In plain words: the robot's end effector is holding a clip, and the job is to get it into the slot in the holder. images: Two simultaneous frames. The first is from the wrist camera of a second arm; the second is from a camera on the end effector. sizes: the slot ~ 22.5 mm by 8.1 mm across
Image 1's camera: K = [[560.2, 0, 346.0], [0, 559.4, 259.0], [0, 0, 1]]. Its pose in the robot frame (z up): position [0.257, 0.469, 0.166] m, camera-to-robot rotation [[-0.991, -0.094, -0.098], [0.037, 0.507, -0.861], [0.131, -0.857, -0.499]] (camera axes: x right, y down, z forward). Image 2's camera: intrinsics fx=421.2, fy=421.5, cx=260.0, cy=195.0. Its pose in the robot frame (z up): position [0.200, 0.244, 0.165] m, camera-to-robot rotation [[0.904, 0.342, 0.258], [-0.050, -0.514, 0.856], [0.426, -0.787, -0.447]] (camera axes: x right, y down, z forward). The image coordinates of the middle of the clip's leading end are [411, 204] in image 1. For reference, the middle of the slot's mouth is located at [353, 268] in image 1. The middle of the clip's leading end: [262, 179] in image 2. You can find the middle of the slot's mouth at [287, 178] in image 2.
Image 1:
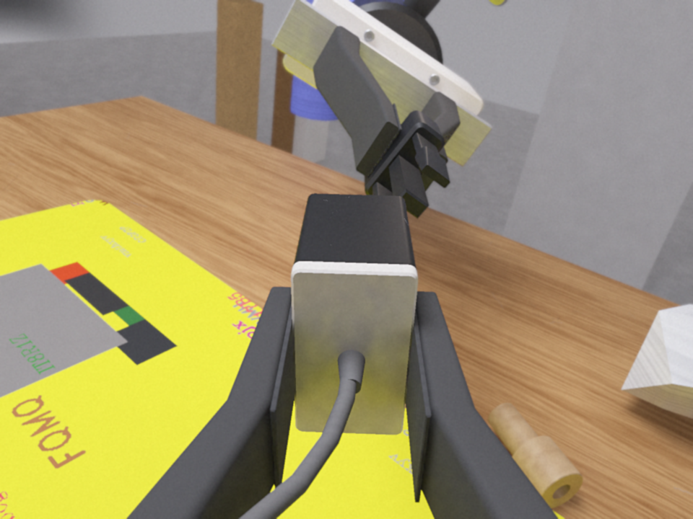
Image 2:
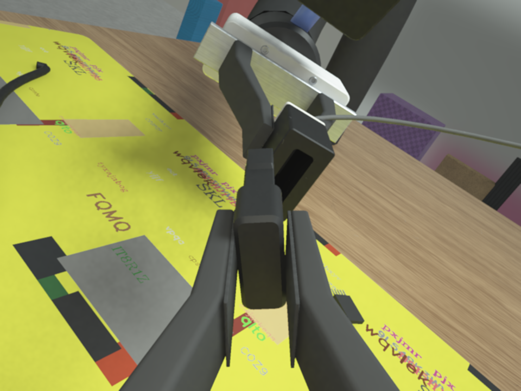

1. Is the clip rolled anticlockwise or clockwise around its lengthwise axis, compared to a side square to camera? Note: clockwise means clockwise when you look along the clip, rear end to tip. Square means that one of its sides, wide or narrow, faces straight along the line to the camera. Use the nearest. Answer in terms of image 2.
anticlockwise
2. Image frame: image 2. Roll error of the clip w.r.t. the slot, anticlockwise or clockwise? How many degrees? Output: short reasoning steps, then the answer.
Across its tip, its midline runs from [249, 179] to [274, 178]
Matched to the slot, that would run from [251, 173] to [272, 184]
So it's rolled about 35° anticlockwise
So: 35° anticlockwise
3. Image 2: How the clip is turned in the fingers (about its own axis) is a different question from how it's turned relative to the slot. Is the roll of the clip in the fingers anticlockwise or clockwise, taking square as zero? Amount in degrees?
4° anticlockwise
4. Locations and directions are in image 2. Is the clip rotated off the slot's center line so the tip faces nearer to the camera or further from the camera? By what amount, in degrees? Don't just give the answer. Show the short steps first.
Tip at [262, 179]
30 mm back along its center line: [261, 241]
If it were straight, that would be at [261, 239]
The difference has a component of 1.4 px further from the camera
At about 3.55 px/mm, that's 1.4 / 3.55 = 0.4 mm
Its rear end leans asin(0.4 / 30) = 1° that way, so its tip points nearer to the camera
So: 1° nearer
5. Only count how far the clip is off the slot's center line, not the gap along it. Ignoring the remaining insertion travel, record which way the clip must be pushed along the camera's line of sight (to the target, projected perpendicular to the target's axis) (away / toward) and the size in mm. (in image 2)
Away, 11.5 mm
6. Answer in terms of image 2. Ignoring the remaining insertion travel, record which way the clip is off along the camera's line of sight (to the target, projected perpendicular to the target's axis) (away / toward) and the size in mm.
Toward, 11.5 mm
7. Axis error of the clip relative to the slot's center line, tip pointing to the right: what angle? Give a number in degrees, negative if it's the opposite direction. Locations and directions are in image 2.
0
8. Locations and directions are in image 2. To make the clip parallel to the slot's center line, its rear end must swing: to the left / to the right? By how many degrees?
0°
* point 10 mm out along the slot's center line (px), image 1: [354, 245]
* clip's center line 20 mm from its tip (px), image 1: [405, 174]
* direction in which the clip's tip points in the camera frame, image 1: [-0.02, 0.48, -0.87]
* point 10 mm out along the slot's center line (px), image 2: [288, 192]
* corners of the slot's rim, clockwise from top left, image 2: [295, 147], [315, 158], [279, 206], [260, 196]
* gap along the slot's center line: 21.8 mm
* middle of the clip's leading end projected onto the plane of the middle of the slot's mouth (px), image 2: [262, 148]
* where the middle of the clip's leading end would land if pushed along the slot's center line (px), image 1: [420, 249]
